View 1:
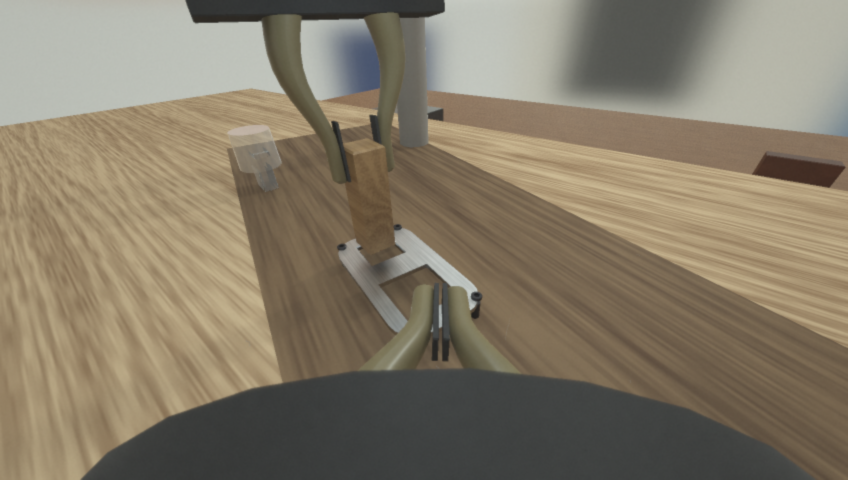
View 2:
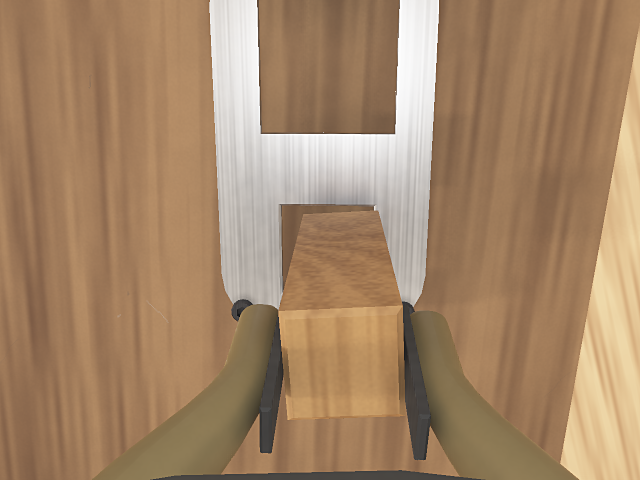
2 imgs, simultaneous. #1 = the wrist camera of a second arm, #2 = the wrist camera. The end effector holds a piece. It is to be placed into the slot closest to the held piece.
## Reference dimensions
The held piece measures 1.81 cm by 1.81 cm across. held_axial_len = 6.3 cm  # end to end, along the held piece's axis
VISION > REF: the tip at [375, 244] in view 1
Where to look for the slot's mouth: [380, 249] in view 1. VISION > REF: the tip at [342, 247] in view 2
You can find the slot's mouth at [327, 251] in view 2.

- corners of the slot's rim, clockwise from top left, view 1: [356, 247], [388, 235], [405, 252], [371, 265]
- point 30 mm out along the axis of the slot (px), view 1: [374, 209]
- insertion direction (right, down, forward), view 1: [0.02, 0.81, 0.59]
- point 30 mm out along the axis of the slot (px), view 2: [324, 291]
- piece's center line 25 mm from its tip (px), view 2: [342, 281]
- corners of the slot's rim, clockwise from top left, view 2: [280, 206], [374, 206], [371, 294], [282, 293]
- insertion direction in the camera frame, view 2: [0.03, -0.27, 0.96]
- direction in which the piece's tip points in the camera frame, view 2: [0.03, -0.27, 0.96]
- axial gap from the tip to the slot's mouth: 8.0 mm
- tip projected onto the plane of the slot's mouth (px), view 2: [342, 238]
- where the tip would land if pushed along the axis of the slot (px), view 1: [377, 254]
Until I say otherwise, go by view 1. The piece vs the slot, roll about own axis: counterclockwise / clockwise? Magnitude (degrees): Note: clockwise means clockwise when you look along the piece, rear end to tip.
4° counterclockwise
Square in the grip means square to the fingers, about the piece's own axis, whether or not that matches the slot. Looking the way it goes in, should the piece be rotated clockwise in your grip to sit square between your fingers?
Yes
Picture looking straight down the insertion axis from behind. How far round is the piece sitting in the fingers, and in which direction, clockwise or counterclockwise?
5° counterclockwise
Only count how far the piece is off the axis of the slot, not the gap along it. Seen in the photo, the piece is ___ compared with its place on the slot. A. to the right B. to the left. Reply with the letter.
B
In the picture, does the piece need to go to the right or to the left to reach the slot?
It needs to go to the right.
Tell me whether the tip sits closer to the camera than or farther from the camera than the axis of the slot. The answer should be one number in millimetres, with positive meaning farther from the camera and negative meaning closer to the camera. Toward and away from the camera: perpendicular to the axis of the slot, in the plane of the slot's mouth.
-4.7
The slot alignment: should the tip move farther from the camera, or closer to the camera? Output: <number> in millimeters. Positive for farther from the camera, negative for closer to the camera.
+4.7
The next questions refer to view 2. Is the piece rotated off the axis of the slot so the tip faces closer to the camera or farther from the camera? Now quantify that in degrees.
0°
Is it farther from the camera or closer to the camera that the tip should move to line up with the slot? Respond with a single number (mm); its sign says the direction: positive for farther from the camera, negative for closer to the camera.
+3.6
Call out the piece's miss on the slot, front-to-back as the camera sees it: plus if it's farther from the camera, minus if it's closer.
-3.6 mm
